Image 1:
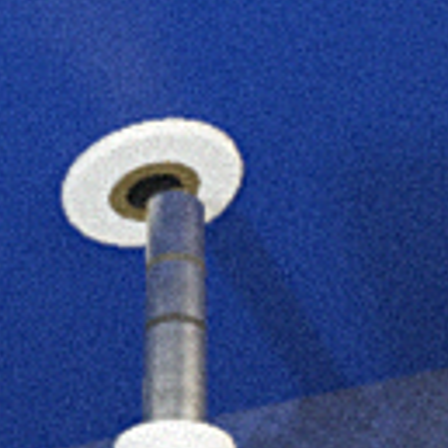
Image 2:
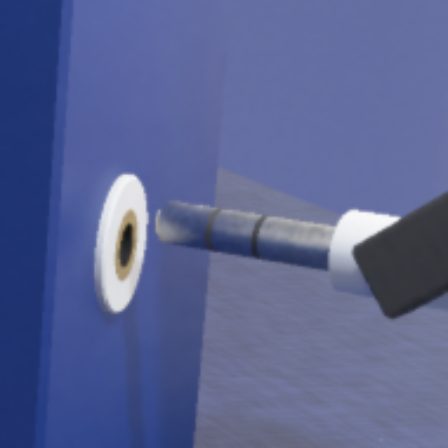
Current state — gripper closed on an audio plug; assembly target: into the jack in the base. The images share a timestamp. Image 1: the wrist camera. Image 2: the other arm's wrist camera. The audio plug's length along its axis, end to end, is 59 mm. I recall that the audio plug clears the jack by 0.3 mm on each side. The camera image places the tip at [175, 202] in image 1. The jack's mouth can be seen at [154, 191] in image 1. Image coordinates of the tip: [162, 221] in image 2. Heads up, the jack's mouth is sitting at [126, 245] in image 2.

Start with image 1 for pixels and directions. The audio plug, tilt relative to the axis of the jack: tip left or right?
Right

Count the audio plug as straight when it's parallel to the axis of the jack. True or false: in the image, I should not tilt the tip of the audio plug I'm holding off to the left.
False

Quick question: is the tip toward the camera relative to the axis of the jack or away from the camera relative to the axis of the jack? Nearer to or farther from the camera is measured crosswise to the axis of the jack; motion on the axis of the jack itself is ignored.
Toward

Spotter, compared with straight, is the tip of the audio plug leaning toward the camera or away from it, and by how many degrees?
Away from the camera, 3.0°

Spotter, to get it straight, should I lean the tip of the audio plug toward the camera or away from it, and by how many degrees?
Toward the camera, 3.0°

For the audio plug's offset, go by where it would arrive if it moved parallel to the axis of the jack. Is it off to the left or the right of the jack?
right

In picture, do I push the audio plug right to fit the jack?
No
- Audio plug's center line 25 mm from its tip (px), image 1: [174, 403]
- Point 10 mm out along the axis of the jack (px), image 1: [174, 262]
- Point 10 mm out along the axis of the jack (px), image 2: [190, 253]
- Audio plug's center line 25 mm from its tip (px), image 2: [314, 246]
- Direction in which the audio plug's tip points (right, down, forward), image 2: [-0.81, -0.19, 0.56]
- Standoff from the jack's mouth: 5.0 mm
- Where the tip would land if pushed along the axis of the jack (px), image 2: [130, 217]
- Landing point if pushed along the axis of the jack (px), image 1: [165, 167]
